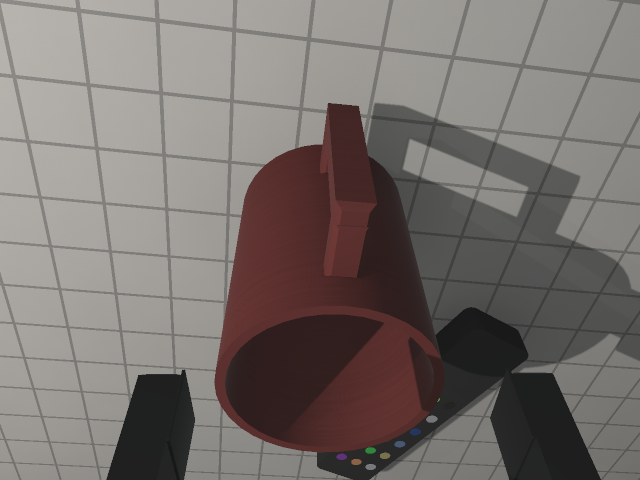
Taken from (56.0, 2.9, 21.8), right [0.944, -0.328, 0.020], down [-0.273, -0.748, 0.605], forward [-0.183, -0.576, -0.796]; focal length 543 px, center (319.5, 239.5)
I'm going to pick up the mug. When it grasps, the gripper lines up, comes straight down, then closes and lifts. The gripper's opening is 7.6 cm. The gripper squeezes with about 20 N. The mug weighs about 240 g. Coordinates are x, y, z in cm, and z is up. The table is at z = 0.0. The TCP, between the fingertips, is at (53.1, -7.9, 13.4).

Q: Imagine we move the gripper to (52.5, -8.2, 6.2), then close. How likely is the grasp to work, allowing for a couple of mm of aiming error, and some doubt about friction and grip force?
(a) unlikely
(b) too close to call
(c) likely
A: c

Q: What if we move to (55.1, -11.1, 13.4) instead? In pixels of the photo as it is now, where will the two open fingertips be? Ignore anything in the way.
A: (310, 447) and (586, 445)

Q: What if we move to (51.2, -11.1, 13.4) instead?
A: (182, 475) and (446, 473)
